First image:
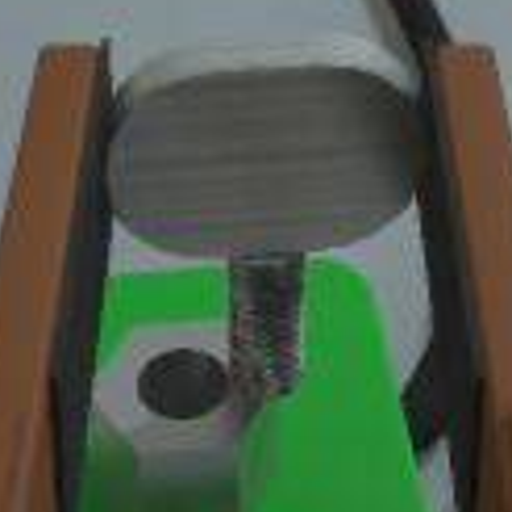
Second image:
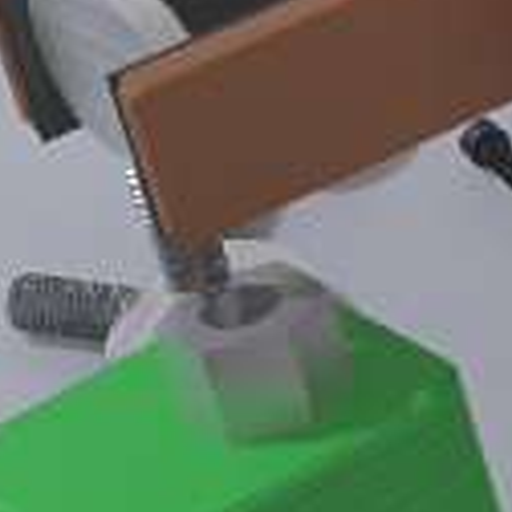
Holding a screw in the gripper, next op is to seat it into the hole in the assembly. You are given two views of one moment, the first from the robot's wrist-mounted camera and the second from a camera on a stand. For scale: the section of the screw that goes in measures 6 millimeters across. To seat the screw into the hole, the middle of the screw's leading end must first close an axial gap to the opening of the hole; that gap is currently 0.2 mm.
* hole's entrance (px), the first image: (182, 383)
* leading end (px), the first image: (265, 373)
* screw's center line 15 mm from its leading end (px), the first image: (265, 214)
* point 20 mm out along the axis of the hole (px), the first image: (177, 167)
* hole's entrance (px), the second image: (240, 306)
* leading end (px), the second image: (198, 283)
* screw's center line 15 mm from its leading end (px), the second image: (147, 129)
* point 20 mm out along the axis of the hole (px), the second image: (172, 98)
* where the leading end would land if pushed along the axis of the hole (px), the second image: (199, 284)
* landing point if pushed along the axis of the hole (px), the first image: (265, 374)
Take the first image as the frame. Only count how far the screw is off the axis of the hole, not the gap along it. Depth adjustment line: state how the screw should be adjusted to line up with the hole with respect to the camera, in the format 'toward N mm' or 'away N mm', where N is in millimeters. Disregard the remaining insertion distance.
toward 0.6 mm
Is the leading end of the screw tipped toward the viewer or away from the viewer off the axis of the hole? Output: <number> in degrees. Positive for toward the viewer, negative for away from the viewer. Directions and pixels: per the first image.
0
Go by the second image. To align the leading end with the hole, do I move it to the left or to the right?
right
